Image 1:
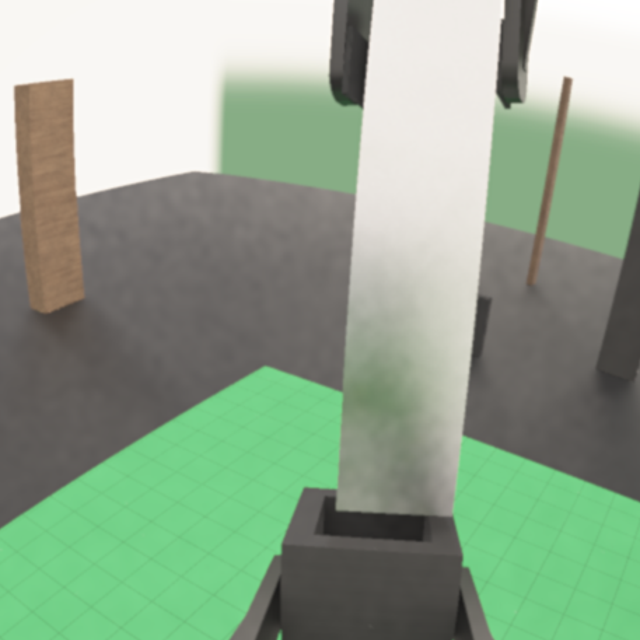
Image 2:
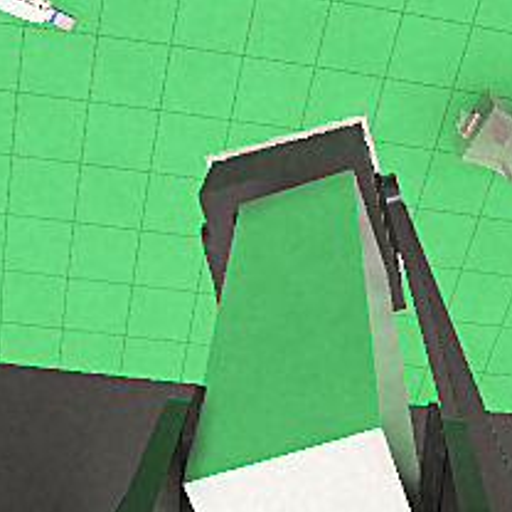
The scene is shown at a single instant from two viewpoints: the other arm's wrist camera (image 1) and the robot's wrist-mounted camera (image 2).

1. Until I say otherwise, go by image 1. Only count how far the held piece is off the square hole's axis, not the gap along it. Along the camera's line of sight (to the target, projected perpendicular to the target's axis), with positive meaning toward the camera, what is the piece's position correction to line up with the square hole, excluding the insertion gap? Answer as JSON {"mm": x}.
{"mm": 4.1}
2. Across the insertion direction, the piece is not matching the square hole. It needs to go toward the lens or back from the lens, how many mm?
Toward the lens, 4.1 mm.
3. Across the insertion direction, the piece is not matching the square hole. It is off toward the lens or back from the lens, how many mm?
Back from the lens, 4.1 mm.
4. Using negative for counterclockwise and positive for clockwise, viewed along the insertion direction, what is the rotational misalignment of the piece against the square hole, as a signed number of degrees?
-3°
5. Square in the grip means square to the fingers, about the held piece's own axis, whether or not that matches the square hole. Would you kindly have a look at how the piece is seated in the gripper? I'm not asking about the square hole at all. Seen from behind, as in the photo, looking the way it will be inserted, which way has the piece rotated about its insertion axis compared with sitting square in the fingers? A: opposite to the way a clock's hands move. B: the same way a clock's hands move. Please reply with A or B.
A
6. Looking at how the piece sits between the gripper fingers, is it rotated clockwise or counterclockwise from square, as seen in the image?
Counterclockwise
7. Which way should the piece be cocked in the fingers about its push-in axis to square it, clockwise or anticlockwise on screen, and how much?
clockwise, 22°
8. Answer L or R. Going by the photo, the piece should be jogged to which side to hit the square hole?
L
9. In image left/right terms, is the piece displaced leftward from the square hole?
No
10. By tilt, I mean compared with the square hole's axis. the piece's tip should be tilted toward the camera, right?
yes
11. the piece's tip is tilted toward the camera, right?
no
